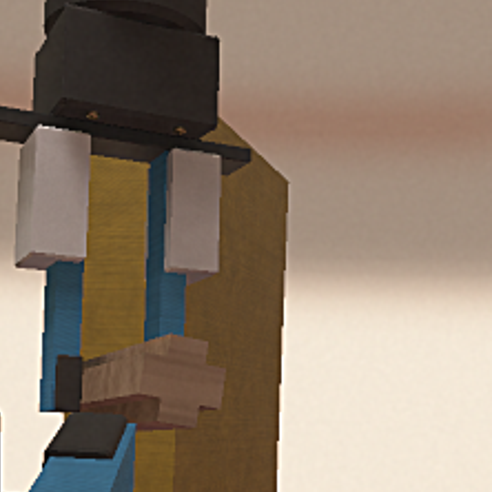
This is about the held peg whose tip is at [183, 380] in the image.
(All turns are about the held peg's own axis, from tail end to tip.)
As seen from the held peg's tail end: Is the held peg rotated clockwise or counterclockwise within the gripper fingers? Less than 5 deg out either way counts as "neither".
Counterclockwise
